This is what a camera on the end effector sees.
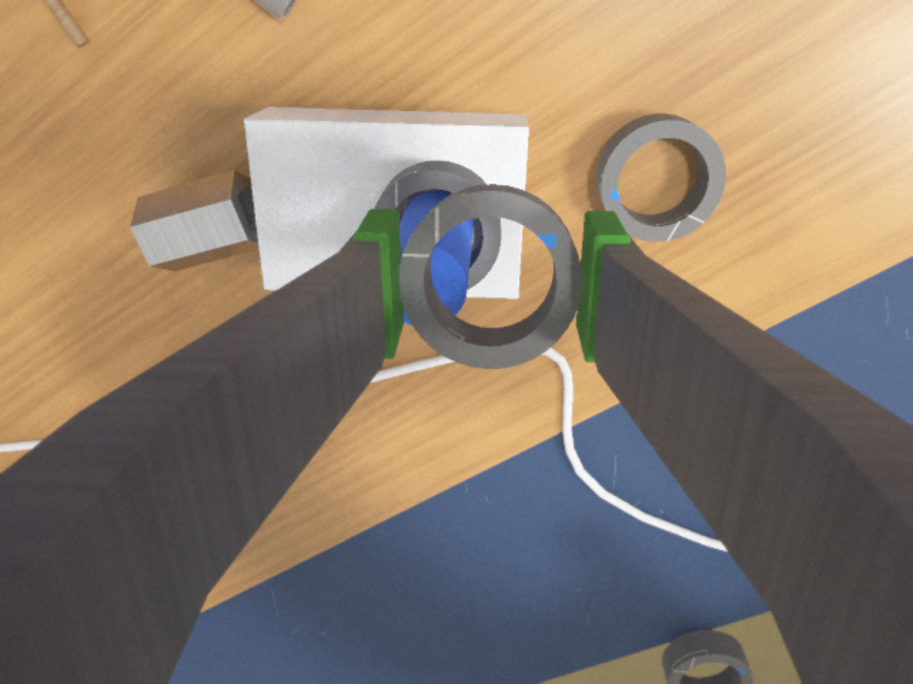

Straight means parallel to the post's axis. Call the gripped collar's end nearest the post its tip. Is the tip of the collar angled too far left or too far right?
Too far right
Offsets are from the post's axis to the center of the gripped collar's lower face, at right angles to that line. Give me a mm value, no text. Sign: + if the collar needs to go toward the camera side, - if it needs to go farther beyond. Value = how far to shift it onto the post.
-9
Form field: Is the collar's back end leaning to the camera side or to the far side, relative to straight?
The back end leans 7.8° to the camera side.
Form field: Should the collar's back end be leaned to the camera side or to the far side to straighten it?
The back end should be leaned 7.8° to the far side.
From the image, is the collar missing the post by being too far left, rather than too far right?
No
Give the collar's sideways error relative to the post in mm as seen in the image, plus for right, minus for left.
+15 mm
